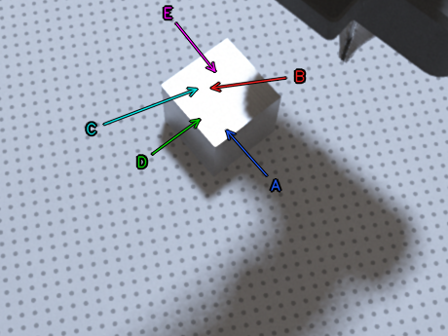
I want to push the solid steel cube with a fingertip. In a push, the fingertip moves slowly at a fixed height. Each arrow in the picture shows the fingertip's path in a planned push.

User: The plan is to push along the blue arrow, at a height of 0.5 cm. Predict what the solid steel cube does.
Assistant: It slides along with almost no turn.
